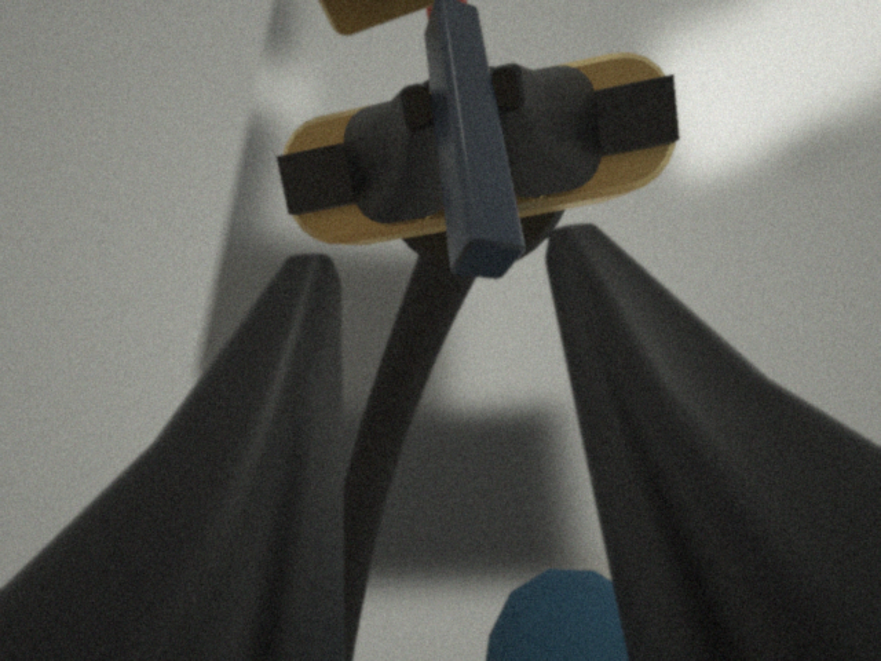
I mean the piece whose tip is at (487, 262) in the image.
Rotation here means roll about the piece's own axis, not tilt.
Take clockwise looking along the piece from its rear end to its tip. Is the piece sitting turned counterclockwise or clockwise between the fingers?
counterclockwise
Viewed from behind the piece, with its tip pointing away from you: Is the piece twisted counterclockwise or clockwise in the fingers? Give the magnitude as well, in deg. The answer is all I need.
28.8 deg counterclockwise
